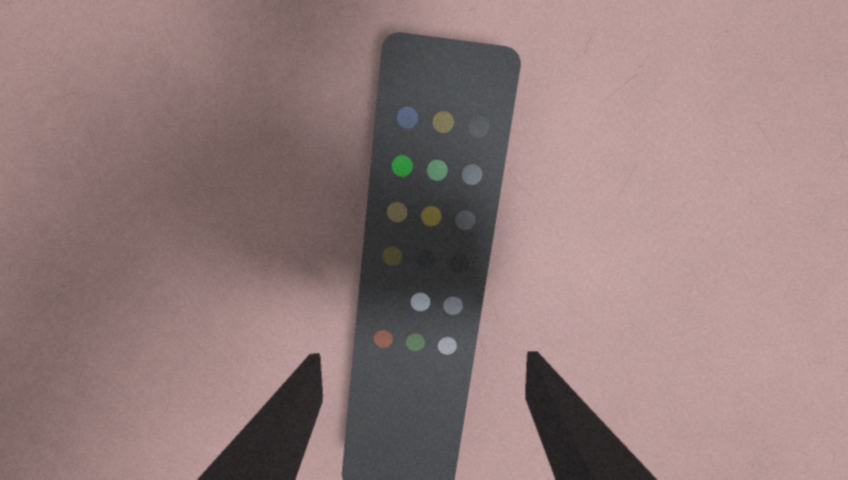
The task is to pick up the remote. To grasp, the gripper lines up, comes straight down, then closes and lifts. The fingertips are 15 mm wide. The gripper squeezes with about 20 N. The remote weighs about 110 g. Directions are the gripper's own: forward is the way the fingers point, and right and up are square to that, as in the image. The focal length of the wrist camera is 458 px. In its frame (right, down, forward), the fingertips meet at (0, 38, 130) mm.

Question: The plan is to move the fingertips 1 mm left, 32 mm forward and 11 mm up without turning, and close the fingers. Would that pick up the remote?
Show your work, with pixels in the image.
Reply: Open fingertips: (336, 299) and (503, 297)
Their height above the table: 26 mm
Way in: clear.
Between the pads: nothing. They close 7 mm short of it.
Answer: No

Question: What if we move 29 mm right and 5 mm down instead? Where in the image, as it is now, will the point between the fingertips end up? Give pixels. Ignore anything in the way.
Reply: (524, 390)

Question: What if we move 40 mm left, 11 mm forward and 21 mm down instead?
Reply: (299, 418)
